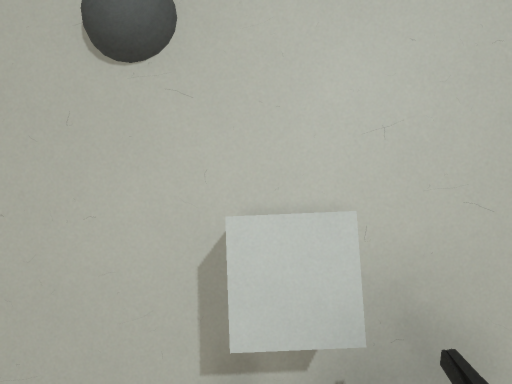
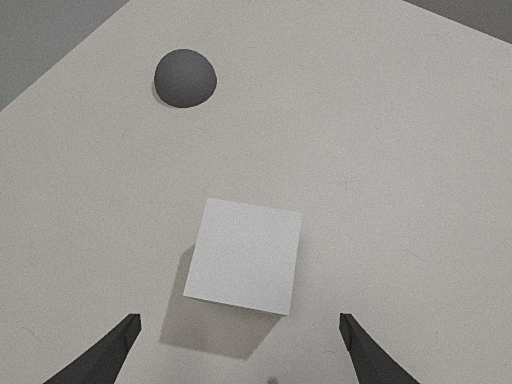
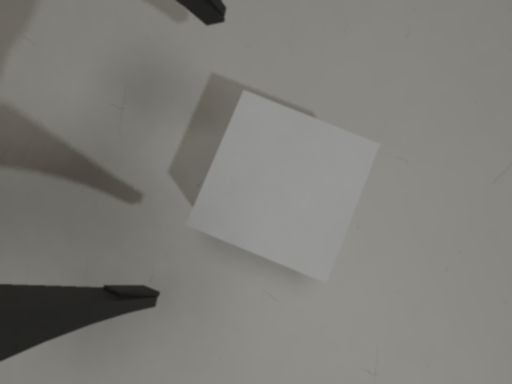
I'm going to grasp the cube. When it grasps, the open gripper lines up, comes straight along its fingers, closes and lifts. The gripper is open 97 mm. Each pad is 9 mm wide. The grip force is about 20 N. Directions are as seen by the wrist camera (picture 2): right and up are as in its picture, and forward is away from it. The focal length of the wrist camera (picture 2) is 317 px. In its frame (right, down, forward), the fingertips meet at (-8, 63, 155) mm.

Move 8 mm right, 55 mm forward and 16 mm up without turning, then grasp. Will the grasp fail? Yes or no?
No
